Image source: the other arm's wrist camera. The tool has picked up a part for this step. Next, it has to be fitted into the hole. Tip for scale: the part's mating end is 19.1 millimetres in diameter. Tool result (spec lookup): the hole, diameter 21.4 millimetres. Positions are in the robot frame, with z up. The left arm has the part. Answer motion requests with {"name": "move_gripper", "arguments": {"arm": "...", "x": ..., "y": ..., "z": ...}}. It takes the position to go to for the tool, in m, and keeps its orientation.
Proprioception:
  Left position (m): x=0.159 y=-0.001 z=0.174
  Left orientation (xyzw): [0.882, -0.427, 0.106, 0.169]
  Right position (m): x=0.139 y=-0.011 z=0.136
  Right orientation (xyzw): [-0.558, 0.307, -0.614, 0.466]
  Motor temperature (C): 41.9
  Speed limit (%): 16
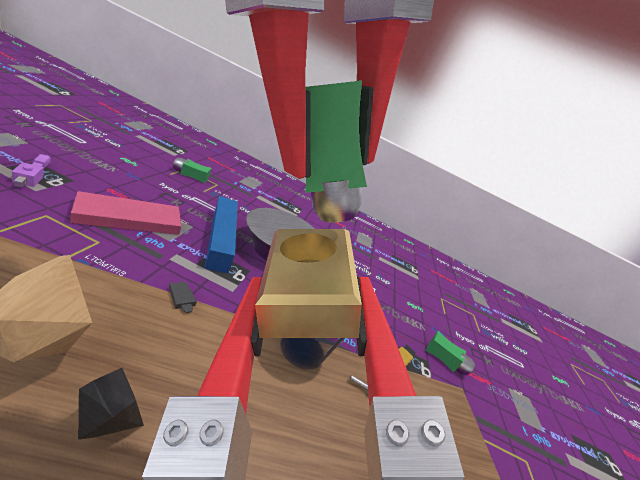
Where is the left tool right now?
x=0.159 y=-0.001 z=0.174

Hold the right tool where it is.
{"name": "move_gripper", "arguments": {"arm": "right", "x": 0.139, "y": -0.011, "z": 0.136}}
